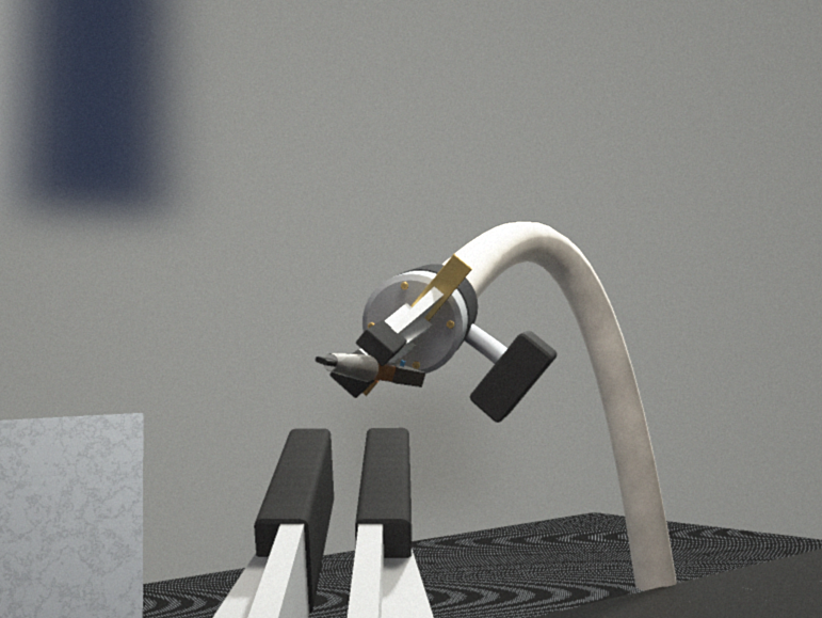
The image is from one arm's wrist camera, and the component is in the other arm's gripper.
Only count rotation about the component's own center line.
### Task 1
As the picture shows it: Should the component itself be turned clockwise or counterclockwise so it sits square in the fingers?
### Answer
clockwise
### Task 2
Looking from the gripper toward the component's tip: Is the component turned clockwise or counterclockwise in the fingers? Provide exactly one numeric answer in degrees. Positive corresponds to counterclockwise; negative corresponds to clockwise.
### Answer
-26
